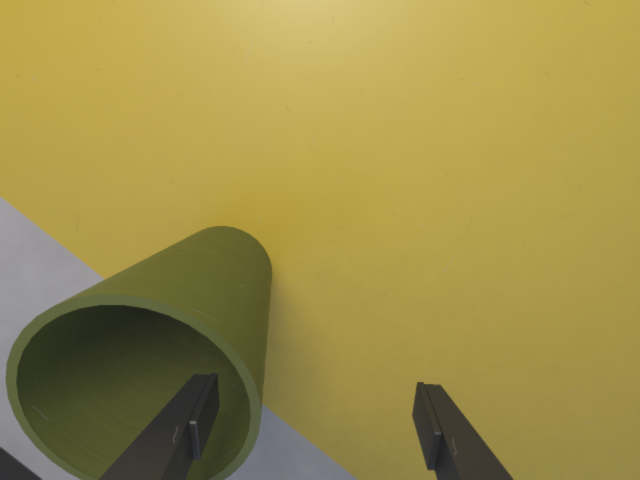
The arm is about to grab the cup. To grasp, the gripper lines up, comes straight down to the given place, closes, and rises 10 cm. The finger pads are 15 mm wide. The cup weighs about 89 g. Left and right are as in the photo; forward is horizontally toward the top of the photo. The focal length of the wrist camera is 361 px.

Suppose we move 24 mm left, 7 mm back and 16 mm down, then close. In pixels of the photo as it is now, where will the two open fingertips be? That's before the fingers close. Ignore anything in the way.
(173, 373) and (344, 380)

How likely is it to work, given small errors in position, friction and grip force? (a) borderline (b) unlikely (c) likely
c
